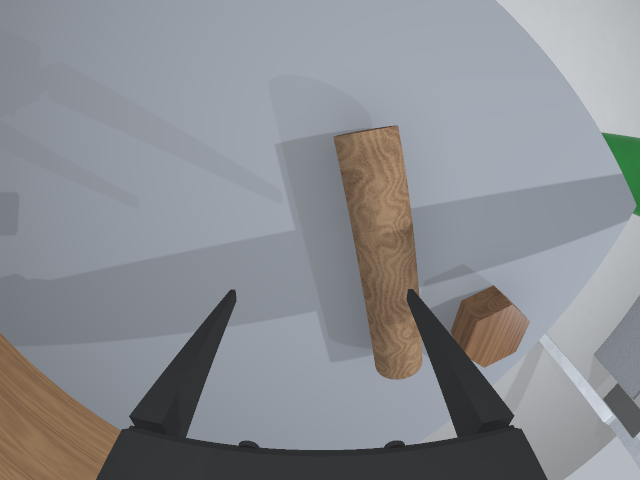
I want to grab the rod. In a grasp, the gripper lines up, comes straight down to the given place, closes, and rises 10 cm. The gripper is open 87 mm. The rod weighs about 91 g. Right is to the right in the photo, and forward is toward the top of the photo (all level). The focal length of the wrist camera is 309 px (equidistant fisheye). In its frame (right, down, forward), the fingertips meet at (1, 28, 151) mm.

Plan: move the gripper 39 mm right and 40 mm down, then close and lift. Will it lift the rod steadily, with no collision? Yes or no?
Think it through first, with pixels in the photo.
Open fingertips: (314, 262) and (448, 261)
Their height above the table: 10 mm
Way in: clear.
The fingers overlap it by 25 mm from their tips.
Width at the pads: 36 mm
Once gripped, the pads press on it about 10° from head-on.
Weight: about 91 g
Center of mass: (388, 266), 1 mm horizontally from the middle of where it's gripped
The pads can hold that.
Answer: Yes

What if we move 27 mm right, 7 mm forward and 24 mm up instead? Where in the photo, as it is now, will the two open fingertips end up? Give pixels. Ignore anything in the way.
(282, 308) and (476, 303)

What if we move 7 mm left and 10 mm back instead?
(225, 310) and (391, 311)

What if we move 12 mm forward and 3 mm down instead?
(234, 271) and (408, 271)

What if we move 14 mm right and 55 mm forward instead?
(254, 184) and (447, 186)
